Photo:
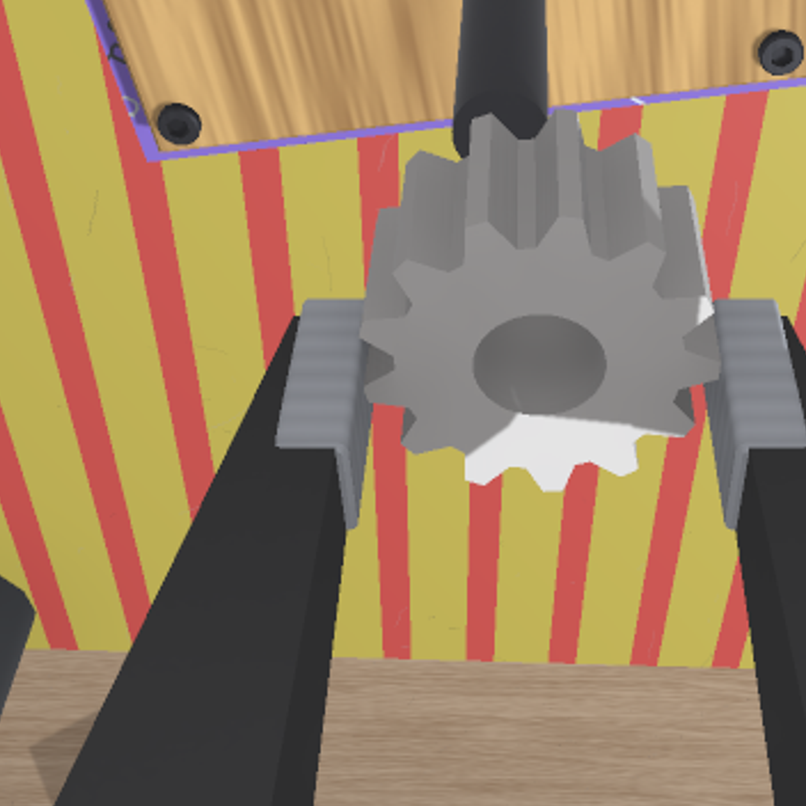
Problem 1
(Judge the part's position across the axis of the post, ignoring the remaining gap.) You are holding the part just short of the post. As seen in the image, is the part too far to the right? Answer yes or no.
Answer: Yes
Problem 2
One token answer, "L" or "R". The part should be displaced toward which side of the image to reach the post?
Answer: L
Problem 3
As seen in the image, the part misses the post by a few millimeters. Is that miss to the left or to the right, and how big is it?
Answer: To the right, 4.0 mm
